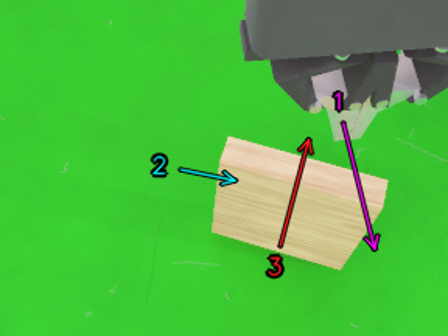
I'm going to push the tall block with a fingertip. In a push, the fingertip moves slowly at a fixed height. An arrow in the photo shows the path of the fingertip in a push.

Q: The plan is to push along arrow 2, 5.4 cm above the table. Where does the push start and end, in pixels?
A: From (180, 169) to (234, 180)

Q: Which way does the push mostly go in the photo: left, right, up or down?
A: right

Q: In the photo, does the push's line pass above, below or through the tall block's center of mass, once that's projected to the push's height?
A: Through it

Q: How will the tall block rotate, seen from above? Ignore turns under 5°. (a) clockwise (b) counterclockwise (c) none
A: c
